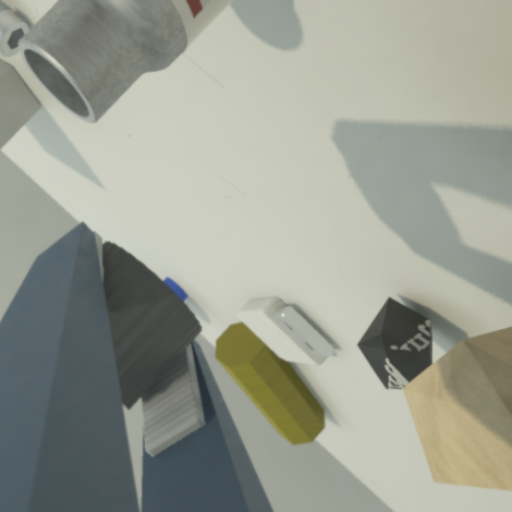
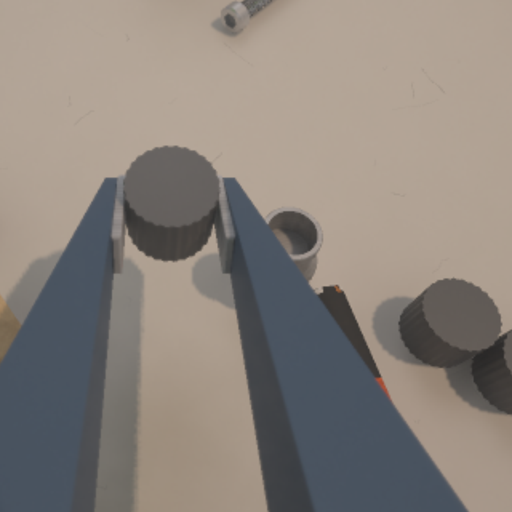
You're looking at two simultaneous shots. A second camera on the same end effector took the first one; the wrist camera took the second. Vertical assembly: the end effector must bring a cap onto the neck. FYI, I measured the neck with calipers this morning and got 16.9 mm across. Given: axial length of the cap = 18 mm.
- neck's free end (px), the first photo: [56, 84]
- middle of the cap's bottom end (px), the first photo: [152, 286]
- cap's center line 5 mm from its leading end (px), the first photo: [132, 308]
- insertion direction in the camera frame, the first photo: [0.68, -0.73, 0.06]
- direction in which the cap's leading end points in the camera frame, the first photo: [0.68, -0.73, 0.08]
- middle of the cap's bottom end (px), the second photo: [169, 222]
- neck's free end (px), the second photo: [292, 232]
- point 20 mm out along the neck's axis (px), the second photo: [310, 193]
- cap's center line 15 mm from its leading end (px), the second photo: [171, 191]
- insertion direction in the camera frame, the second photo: [0.00, 0.52, 0.86]
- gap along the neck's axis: 11.2 mm
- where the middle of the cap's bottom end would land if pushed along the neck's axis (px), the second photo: [168, 242]
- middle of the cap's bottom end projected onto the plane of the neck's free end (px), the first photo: [197, 238]
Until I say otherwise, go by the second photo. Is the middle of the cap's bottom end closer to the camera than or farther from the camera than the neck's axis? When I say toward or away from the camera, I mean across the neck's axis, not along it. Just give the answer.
closer
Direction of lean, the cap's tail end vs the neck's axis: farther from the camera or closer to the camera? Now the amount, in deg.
closer, 1°
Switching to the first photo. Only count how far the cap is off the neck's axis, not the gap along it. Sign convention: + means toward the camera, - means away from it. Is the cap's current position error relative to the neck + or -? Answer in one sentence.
The error is -.
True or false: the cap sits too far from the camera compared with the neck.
True
